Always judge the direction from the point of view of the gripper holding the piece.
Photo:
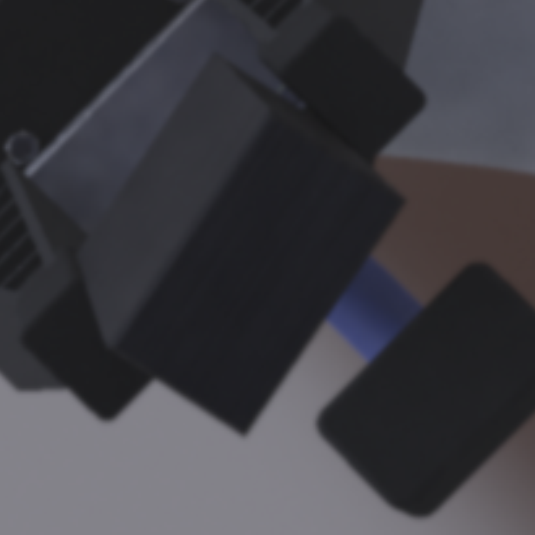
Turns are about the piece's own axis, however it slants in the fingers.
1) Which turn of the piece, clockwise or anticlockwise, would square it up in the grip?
Anticlockwise
